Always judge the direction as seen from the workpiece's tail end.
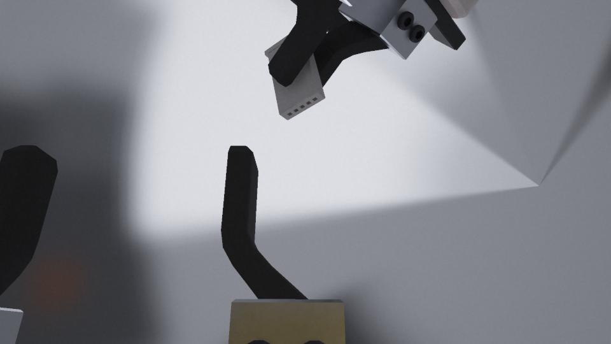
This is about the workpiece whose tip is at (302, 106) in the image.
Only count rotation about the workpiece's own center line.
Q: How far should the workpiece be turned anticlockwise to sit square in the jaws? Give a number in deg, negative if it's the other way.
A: -7.5
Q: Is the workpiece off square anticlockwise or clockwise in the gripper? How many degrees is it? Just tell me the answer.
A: 7.5° anticlockwise
